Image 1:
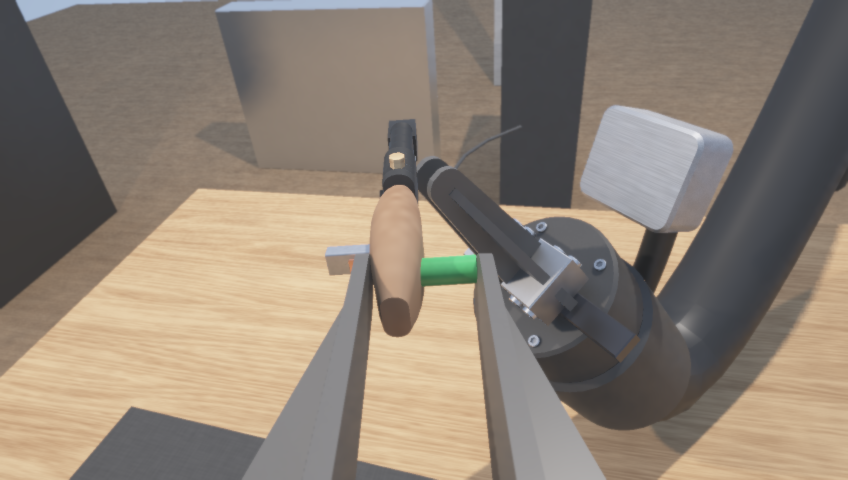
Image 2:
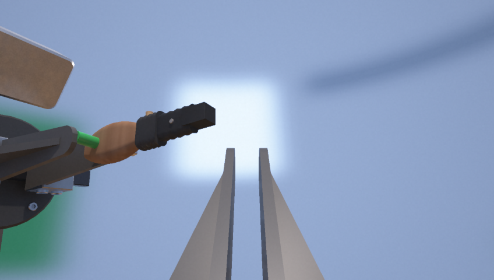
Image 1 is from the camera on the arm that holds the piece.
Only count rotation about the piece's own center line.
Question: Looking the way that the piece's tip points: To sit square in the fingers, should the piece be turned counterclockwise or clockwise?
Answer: Clockwise
